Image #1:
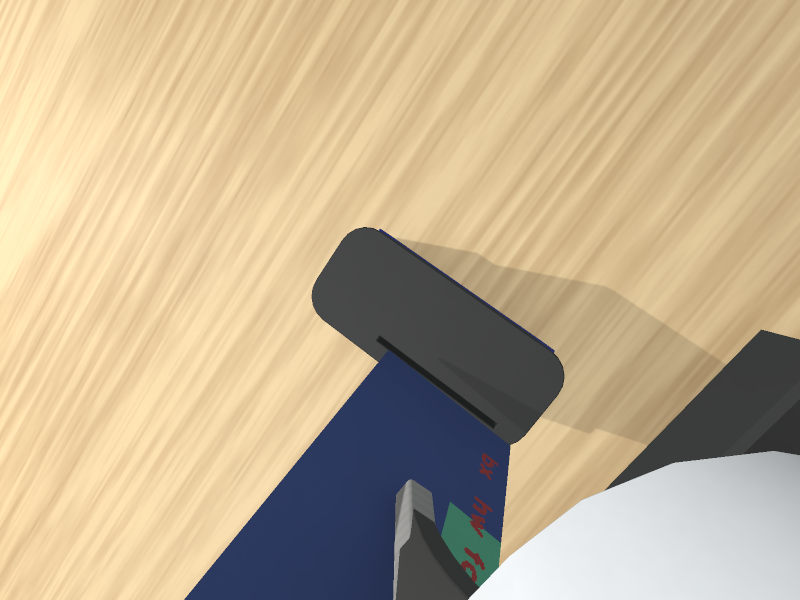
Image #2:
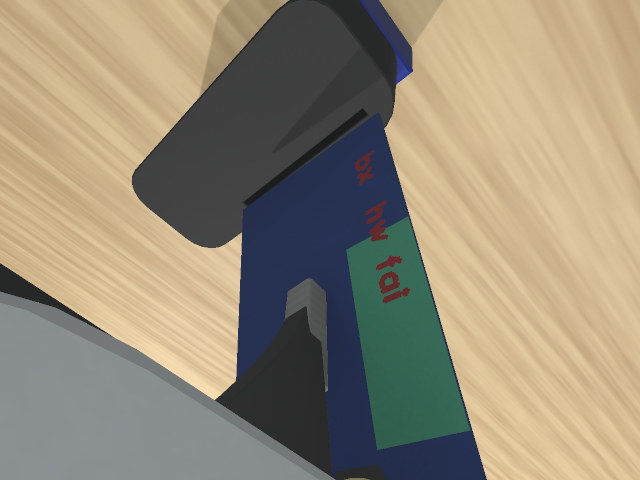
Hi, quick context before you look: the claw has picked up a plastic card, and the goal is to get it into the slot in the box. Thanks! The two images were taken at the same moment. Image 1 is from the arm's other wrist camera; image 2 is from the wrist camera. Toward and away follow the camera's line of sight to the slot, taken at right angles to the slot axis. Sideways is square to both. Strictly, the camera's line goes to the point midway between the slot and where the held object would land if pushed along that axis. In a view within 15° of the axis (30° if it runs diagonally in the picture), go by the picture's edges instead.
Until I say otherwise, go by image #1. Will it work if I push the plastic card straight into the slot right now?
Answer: Not yet. Tilt the plastic card's back end 6° right and 19° towards the camera, pivoting on its tip. Roll it 3° counterclockwise, as seen from its back end. Move the plastic card 5.8 mm left and 1.7 mm towards the camera. Then slide it straight in.
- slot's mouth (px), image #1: (435, 381)
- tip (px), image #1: (447, 397)
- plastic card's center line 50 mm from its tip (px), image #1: (398, 523)
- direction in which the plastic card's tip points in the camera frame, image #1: [0.35, -0.33, 0.88]
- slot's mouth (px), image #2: (298, 163)
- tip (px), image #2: (303, 166)
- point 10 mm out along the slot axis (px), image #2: (291, 179)
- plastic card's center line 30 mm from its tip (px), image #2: (311, 248)
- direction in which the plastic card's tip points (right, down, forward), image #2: [-0.09, -0.80, 0.59]
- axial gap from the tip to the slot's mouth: 9.6 mm
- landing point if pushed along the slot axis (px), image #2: (310, 152)
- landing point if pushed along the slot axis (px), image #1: (449, 389)
